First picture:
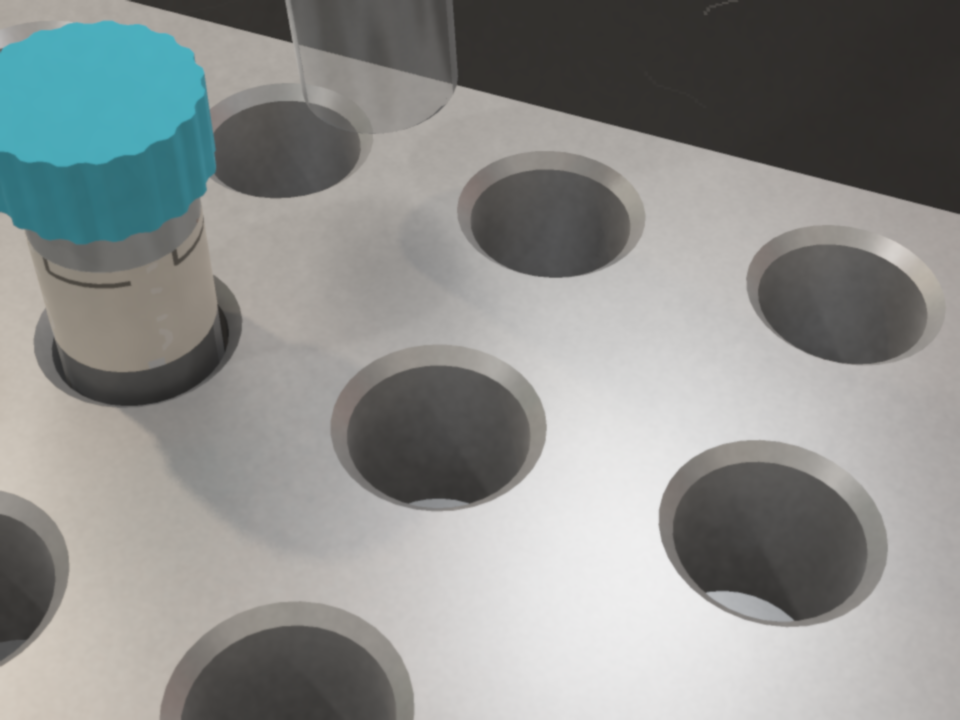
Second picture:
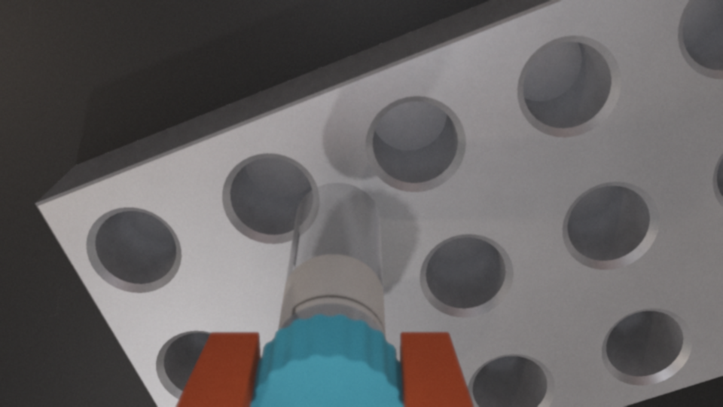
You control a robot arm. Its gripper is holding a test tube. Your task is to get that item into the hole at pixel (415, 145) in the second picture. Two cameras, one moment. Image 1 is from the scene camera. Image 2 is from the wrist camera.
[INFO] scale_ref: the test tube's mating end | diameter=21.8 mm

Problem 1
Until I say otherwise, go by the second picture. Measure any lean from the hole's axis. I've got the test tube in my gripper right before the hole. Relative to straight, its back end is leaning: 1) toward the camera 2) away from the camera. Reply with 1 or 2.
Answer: 2

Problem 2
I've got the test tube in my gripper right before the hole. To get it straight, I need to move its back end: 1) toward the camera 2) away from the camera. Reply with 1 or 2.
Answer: 1

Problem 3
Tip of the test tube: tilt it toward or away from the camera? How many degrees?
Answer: Away, 6°

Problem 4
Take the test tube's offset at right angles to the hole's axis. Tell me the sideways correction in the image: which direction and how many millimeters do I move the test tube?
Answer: Right, 22 mm

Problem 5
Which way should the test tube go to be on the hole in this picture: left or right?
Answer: right

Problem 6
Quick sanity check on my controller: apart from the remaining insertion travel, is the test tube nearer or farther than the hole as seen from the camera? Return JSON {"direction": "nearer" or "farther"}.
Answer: {"direction": "farther"}

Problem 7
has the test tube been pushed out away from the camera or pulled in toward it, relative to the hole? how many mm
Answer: pushed out away from the camera, 12 mm

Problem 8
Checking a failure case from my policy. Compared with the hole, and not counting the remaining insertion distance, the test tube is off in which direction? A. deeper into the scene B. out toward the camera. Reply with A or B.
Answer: A
